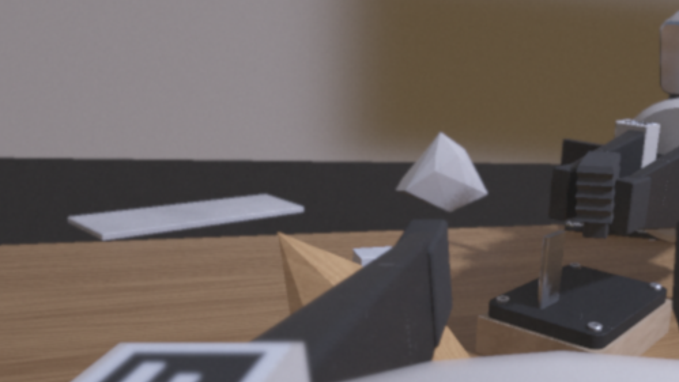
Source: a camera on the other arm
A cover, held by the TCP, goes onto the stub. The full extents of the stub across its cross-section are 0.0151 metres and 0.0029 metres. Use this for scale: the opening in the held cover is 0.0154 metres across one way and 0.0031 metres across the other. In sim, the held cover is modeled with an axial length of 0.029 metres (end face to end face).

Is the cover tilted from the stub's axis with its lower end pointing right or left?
Right
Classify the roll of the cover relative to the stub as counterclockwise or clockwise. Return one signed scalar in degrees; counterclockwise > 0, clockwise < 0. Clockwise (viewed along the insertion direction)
20
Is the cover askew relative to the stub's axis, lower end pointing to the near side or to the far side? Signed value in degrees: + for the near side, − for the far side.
-1
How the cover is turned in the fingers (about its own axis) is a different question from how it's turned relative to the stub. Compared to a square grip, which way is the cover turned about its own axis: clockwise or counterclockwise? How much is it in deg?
20 degrees counterclockwise
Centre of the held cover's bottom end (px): x=597, y=231
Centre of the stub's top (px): x=554, y=233
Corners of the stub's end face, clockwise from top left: x=542, y=236, x=560, y=229, x=566, y=231, x=548, y=238
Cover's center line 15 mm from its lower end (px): x=598, y=194
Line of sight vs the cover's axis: 75 degrees
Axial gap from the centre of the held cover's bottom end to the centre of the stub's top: 2.9 mm
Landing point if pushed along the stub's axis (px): x=596, y=238
